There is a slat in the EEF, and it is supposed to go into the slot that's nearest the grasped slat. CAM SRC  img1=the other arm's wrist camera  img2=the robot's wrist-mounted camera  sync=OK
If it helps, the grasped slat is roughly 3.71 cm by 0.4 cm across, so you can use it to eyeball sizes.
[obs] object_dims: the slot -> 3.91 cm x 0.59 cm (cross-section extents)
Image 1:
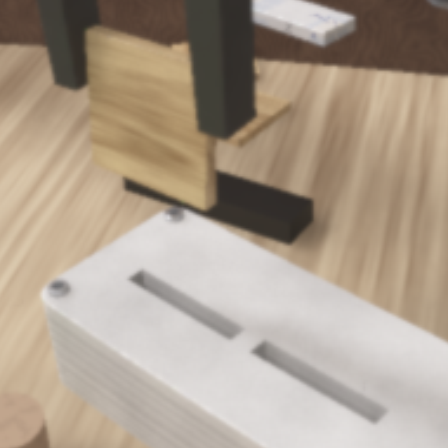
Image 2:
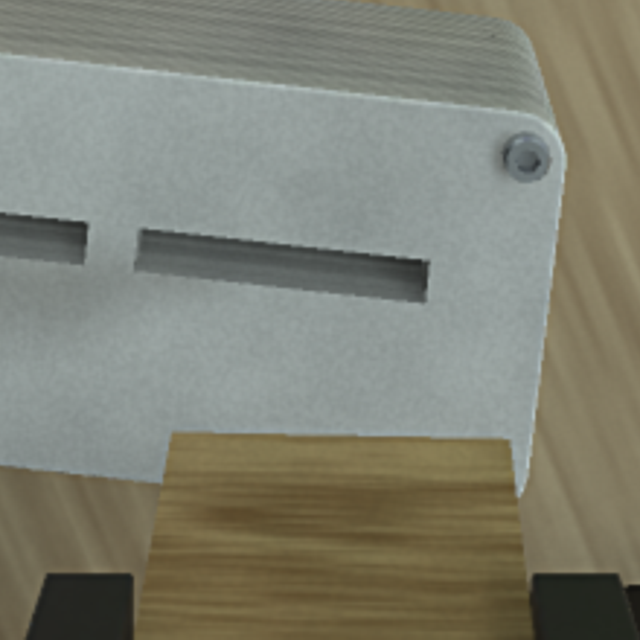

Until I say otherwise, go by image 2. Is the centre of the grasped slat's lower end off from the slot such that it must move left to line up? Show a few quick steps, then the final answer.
Leading end at (340, 450), slot at (281, 265)
Gap along the axis ≈ 35.0 mm
Pushed straight in, it lands at (340, 272)
Its miss has a component of 58.8 px right
Scale that way ≈ 7.52 px/mm
Offset = 58.8 / 7.52 = 7.8 mm
Final answer: yes
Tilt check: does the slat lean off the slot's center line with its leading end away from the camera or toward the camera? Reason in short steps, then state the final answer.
Leading end at (340, 450)
20 mm back along its center line: (335, 604)
If it were straight, that would be at (340, 590)
The difference has a component of 13.8 px away from the camera
At about 9.97 px/mm, that's 13.8 / 9.97 = 1.4 mm
Its back end leans asin(1.4 / 20) = 4° that way, so its leading end points toward the camera
Final answer: toward
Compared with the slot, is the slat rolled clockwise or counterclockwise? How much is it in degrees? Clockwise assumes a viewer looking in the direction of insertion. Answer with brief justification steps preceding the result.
Across its leading end, its midline runs from (171, 447) to (509, 454)
Matched to the slot, that would run from (172, 429) to (508, 471)
So it's rolled about 6° counterclockwise
Final answer: counterclockwise, 6°
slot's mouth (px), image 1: (184, 303)
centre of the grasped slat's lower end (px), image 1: (151, 183)
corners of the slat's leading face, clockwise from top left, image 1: (92, 164), (103, 158), (215, 204), (205, 211)
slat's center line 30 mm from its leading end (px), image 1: (149, 74)
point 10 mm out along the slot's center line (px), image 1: (181, 273)
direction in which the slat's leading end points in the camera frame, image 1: [-0.05, 0.83, 0.56]
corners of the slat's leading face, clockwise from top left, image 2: (171, 430), (510, 437), (509, 470), (172, 463)
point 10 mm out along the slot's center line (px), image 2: (278, 309)
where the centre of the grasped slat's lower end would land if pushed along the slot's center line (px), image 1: (163, 291)
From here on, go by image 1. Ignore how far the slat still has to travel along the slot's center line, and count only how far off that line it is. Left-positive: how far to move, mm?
-5.2 mm
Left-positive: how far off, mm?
5.2 mm
